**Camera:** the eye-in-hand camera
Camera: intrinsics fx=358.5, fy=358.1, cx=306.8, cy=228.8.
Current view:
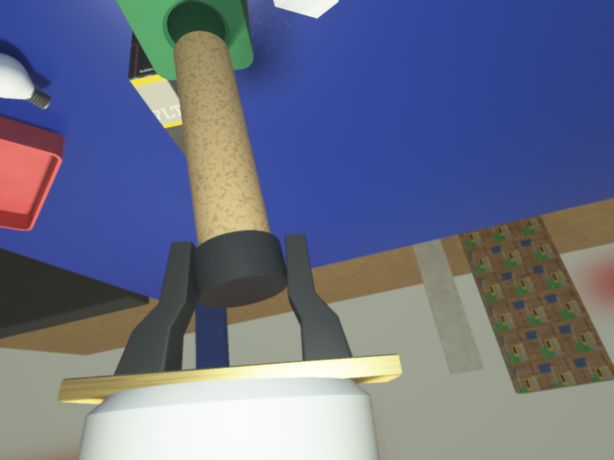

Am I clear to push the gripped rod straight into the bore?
Not yet. Tilt the gripped rod's rear end 5.4 deg left, pivoting on its tip. Shift the gripped rod 2.3 mm left and 6.3 mm closer to the camera. Then slide it straight in.
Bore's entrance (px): (196, 32)
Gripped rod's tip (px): (202, 56)
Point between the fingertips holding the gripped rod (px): (240, 244)
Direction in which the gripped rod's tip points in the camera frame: [-0.24, -0.87, 0.43]
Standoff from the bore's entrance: 9.2 mm
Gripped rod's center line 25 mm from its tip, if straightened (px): (203, 93)
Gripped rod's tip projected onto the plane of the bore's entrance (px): (202, 44)
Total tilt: 5.7 deg
